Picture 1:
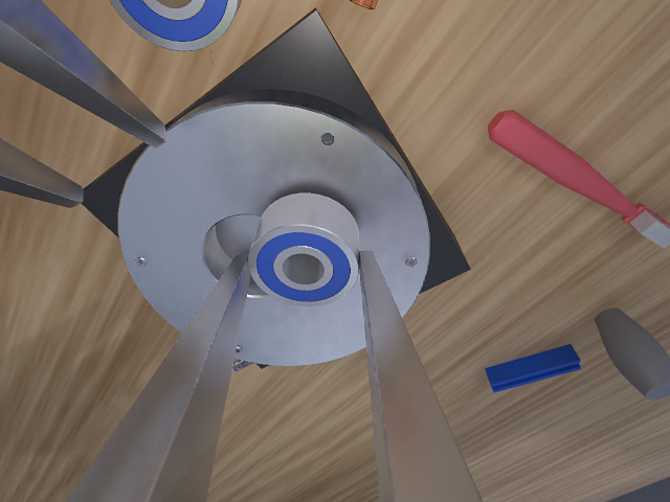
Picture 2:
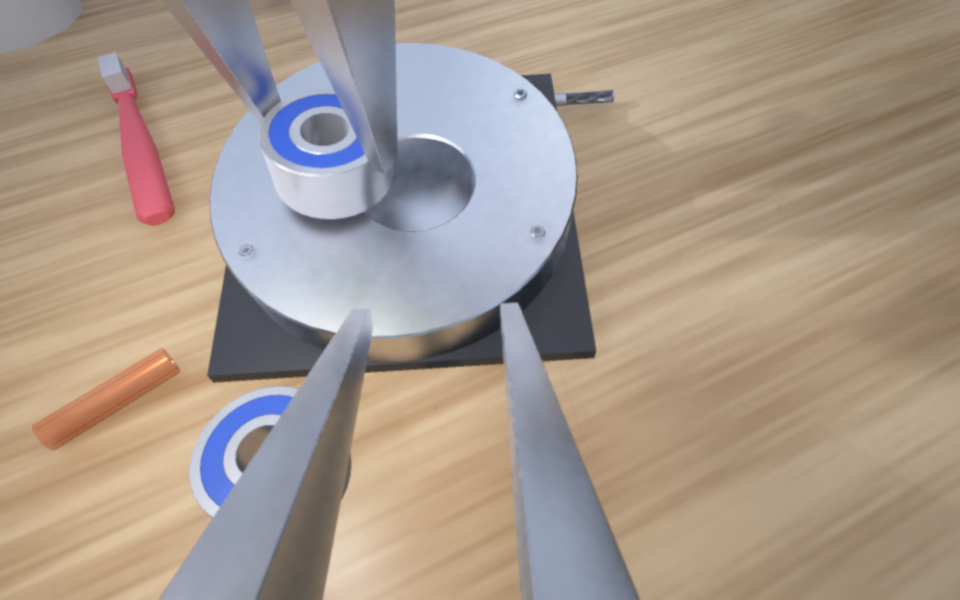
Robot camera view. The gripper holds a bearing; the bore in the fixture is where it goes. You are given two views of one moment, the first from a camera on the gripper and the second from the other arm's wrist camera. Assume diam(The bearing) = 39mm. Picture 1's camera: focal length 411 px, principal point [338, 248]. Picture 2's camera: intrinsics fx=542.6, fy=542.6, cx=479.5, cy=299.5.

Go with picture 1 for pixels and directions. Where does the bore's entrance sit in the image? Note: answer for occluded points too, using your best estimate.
[252, 258]

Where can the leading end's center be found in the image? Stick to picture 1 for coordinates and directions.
[308, 236]

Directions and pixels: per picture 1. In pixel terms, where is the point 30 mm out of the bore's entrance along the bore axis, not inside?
[235, 306]

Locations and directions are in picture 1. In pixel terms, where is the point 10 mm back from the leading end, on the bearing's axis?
[306, 252]

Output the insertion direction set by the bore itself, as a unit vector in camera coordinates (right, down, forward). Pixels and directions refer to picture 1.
[0.01, -0.53, 0.85]

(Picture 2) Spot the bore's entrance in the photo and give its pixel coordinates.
[415, 180]

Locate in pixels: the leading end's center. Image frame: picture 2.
[334, 174]

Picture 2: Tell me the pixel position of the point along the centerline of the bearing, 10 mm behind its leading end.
[329, 151]

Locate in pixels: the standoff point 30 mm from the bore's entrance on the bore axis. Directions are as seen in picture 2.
[401, 114]

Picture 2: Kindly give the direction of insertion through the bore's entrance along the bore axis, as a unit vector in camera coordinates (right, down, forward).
[0.02, 0.44, 0.90]

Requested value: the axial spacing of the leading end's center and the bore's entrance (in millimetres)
2.7

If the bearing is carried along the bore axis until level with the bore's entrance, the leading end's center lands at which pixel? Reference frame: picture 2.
[336, 179]

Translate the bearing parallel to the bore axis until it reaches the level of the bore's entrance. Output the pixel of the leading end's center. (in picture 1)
[309, 232]

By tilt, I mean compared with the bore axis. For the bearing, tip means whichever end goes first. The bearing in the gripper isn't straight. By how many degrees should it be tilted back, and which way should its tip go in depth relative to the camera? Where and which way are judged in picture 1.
8°, tip away from the camera

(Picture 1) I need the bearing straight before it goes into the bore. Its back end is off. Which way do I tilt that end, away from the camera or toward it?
Toward the camera.

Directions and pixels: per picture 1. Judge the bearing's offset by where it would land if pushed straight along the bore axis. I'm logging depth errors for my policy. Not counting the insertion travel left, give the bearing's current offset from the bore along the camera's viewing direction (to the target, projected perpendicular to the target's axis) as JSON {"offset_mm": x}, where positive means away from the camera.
{"offset_mm": -18.7}

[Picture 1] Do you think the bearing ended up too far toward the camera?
Yes
